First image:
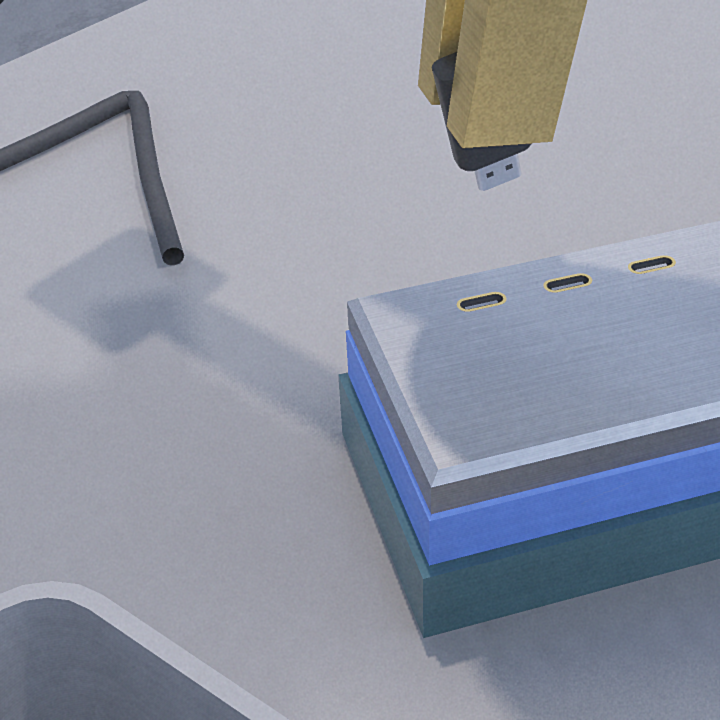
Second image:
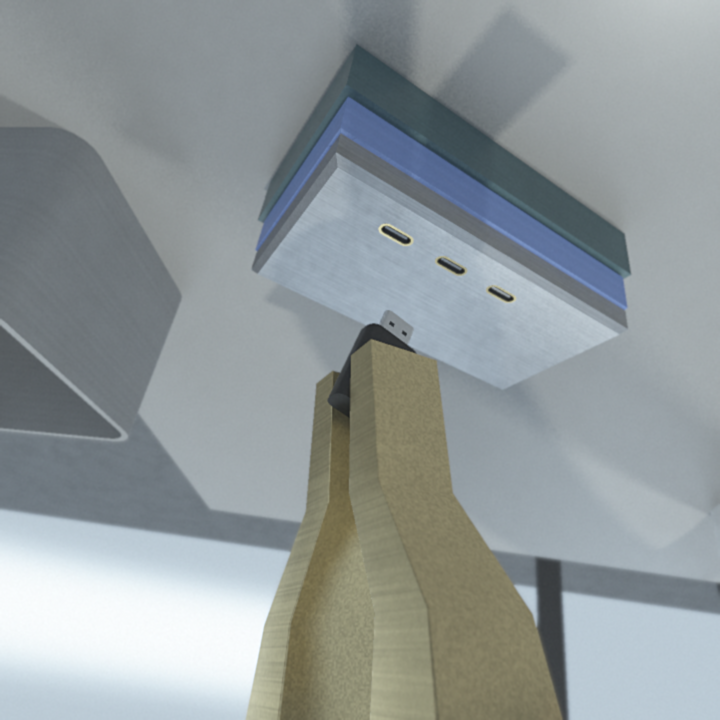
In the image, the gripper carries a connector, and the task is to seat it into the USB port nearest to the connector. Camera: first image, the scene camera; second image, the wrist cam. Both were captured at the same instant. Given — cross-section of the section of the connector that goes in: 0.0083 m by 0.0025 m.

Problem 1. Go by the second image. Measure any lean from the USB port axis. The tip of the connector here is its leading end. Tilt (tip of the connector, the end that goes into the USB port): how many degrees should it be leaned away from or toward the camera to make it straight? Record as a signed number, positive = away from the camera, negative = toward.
-5°

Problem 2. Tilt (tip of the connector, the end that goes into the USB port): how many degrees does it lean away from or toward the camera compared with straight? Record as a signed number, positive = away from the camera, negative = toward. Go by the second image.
5°

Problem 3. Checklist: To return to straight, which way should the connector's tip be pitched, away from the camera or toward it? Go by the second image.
The tip should be pitched 5° toward the camera.

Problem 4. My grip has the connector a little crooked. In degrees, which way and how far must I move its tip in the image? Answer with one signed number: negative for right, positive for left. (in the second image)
13°

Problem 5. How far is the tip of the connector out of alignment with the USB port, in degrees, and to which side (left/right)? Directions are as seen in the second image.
13 degrees, right

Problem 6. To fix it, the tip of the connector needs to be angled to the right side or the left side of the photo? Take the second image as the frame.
It needs to be angled to the left side.

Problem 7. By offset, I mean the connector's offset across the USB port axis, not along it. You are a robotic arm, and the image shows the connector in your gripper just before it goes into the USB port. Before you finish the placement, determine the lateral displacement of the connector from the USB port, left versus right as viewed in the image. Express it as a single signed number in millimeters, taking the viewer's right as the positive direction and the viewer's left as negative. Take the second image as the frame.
+3.5 mm

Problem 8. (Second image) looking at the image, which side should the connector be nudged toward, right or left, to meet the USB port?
left

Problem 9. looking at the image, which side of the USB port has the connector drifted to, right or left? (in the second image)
right
